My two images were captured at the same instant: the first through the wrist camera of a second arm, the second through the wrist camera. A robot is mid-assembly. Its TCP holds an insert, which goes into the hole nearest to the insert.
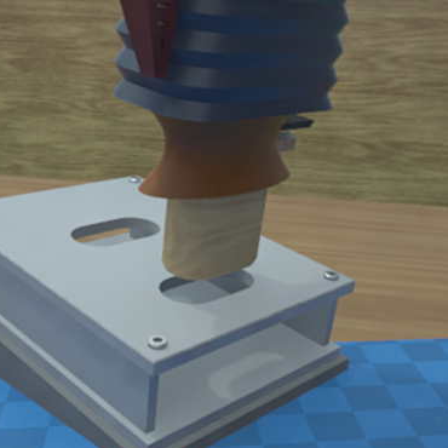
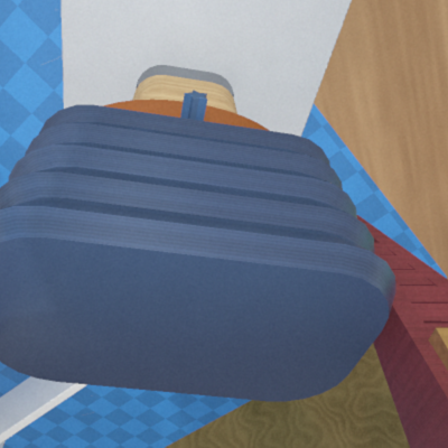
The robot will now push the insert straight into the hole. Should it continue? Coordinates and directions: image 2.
Yes. It's lined up and straight, so push it straight in.

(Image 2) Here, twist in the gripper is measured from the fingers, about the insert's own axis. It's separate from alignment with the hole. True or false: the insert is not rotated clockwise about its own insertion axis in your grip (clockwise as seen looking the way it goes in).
False
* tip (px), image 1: (210, 262)
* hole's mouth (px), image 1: (208, 283)
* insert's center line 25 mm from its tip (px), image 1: (220, 177)
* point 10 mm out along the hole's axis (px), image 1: (211, 251)
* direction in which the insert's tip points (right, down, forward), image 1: [-0.13, 0.87, 0.47]
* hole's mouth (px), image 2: (185, 95)
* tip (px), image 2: (184, 103)
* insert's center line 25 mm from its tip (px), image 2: (183, 144)
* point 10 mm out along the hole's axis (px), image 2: (184, 108)
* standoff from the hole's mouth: 6.8 mm
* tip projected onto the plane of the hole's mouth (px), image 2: (185, 95)
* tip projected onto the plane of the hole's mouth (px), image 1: (208, 283)
